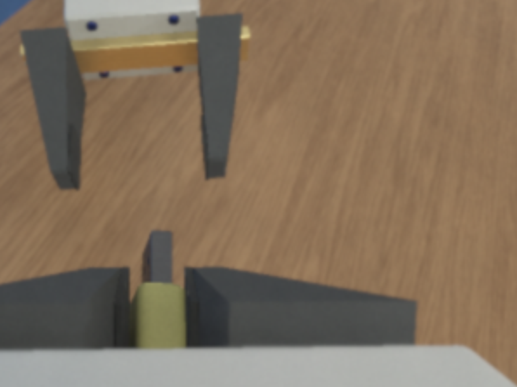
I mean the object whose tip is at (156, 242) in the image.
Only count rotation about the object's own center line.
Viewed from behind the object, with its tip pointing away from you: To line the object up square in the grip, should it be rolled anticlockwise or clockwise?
anticlockwise
